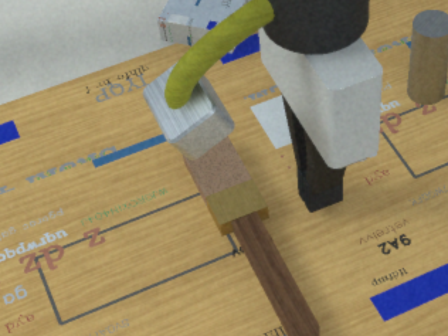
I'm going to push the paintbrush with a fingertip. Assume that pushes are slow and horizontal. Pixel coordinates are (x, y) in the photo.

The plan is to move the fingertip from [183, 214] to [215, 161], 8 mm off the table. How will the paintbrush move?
It slides, and turns clockwise by about 15° (seen from above).
